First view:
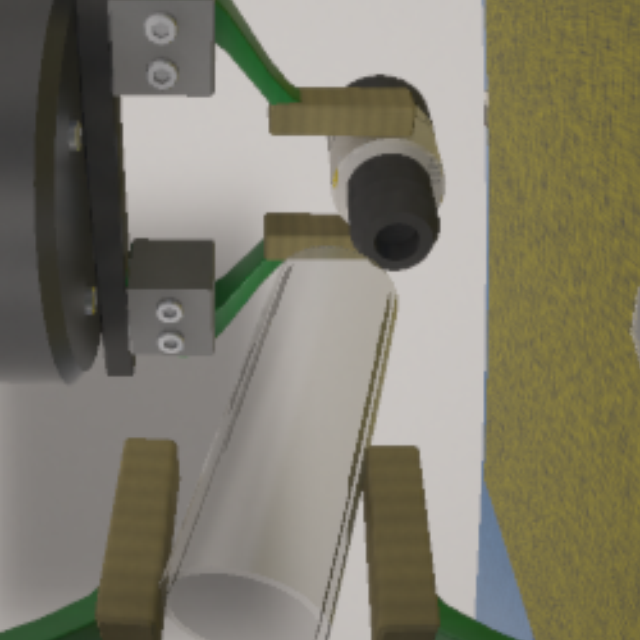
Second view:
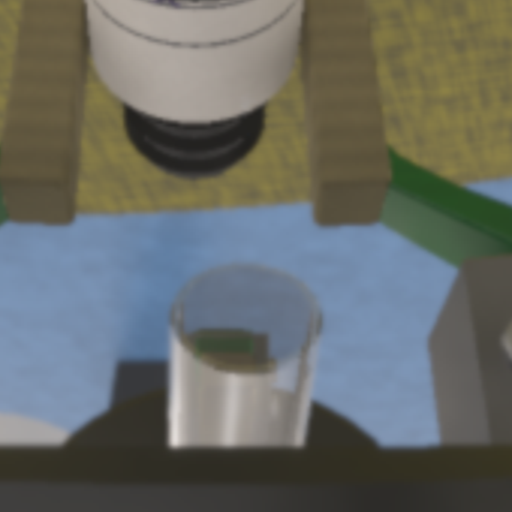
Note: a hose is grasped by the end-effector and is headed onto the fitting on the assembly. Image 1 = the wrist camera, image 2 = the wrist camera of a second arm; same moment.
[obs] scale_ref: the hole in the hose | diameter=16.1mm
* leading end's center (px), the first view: [335, 296]
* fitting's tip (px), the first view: [397, 242]
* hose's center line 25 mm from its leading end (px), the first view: [299, 423]
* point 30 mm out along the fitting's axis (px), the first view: [415, 366]
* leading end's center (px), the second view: [246, 315]
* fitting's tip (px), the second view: [194, 136]
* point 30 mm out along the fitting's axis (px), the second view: [194, 264]
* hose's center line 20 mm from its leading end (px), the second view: [239, 403]
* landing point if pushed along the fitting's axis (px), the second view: [254, 222]
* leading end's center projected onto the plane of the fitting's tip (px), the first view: [330, 208]
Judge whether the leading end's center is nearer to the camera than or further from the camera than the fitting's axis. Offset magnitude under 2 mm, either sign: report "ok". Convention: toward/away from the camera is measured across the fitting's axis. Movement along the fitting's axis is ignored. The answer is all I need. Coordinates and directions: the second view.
nearer
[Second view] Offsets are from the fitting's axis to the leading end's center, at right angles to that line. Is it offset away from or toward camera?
Toward
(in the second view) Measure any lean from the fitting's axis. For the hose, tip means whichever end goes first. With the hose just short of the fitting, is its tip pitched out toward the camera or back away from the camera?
Back away from the camera
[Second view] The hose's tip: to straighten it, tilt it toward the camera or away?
Toward, by 12°.
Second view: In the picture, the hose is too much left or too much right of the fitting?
Too much right
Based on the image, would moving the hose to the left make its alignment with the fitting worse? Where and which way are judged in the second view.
No
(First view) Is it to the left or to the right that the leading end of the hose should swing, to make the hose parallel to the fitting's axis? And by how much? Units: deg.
12° left
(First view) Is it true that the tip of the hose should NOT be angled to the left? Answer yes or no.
no
